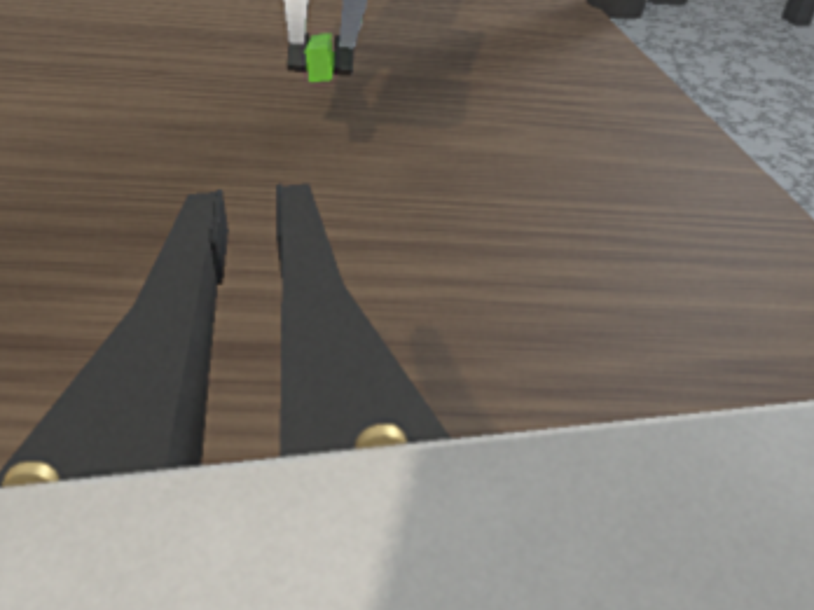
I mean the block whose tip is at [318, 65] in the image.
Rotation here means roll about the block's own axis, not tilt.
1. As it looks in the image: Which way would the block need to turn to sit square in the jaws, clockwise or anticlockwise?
clockwise

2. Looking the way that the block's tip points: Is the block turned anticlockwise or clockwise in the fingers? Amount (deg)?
clockwise, 11°
